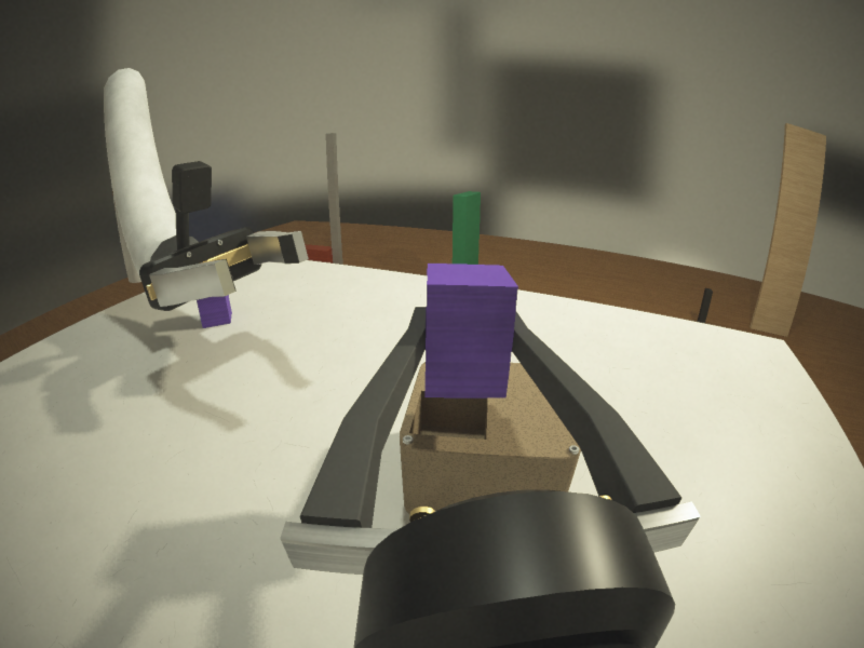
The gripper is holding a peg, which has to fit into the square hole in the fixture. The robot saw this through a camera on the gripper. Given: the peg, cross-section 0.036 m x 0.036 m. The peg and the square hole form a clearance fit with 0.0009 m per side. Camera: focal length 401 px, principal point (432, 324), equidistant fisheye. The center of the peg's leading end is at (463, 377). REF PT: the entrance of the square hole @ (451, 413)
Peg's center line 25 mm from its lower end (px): (465, 329)
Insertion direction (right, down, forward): [0.00, 0.91, 0.42]
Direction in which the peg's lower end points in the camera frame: [-0.02, 0.93, 0.37]
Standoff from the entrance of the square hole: 26 mm
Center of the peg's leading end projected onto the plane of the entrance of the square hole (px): (461, 419)
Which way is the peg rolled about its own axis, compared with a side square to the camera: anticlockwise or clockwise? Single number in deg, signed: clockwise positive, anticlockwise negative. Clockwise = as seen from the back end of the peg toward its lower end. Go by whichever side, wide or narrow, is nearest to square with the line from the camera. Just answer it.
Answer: -6
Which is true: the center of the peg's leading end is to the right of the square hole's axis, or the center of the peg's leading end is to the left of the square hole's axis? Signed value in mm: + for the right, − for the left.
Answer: +5
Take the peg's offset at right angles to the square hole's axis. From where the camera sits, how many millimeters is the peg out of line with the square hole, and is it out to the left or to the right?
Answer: 5 mm, to the right
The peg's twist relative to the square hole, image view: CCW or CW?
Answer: CCW
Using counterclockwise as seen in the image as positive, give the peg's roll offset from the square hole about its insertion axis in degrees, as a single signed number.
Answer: 8
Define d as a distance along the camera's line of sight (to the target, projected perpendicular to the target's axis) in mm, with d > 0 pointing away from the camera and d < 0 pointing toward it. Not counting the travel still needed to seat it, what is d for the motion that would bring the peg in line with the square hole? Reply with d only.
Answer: 5
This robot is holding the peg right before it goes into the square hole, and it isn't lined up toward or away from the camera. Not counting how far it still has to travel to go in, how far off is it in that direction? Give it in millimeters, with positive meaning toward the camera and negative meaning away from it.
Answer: +5 mm
